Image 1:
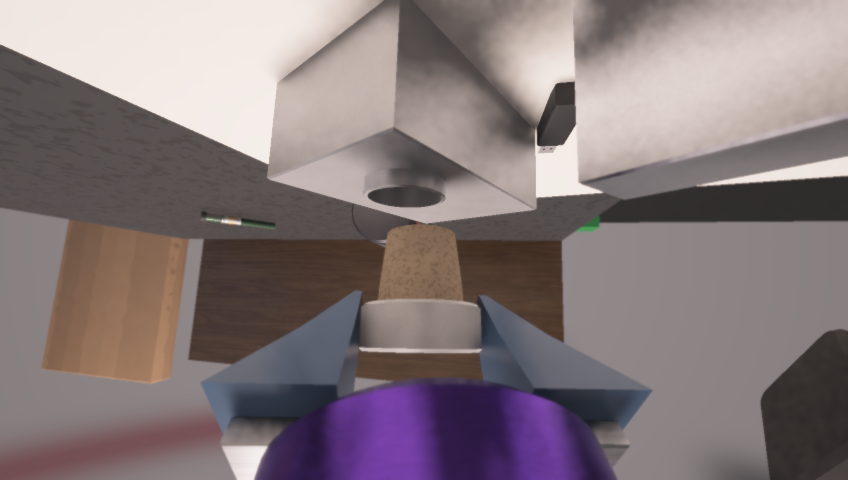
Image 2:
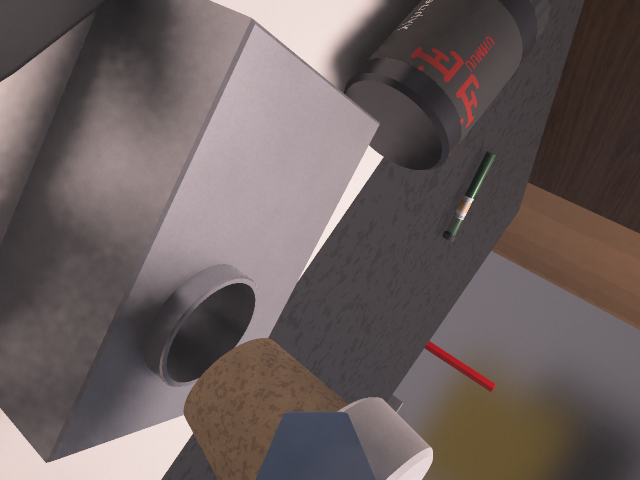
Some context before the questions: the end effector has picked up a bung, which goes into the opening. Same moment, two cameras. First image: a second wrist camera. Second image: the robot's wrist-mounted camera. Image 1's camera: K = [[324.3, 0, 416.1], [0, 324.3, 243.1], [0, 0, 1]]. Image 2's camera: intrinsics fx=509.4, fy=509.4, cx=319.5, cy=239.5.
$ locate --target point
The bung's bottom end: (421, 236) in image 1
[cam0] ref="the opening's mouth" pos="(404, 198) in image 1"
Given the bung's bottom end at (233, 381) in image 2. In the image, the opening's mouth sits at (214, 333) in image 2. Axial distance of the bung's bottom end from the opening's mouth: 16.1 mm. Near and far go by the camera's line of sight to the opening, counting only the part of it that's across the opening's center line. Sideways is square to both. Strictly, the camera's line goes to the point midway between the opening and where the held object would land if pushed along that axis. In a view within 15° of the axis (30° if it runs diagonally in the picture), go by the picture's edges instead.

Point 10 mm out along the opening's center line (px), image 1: (403, 223)
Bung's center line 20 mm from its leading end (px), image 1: (420, 290)
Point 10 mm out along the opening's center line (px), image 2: (242, 355)
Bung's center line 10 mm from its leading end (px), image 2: (260, 414)
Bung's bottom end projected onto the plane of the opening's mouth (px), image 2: (185, 340)
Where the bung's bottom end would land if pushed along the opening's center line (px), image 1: (422, 193)

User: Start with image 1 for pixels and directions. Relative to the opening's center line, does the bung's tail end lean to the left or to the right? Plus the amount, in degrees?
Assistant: Right, 1°

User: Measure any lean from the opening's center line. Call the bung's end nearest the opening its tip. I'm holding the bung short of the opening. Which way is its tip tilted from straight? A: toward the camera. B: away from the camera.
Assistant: B

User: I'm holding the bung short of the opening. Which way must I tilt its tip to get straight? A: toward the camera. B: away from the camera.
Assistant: A

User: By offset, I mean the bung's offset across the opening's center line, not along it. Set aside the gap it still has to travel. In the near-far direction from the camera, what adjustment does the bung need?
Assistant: Move it farther from the camera.

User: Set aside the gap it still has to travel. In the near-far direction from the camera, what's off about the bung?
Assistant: It's too near the camera.

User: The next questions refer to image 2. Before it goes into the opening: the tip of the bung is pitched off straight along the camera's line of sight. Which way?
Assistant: Away from the lens

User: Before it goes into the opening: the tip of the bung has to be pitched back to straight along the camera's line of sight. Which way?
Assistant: Toward the lens

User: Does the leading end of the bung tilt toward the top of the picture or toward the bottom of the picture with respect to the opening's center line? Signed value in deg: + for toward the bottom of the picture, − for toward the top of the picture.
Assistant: -9
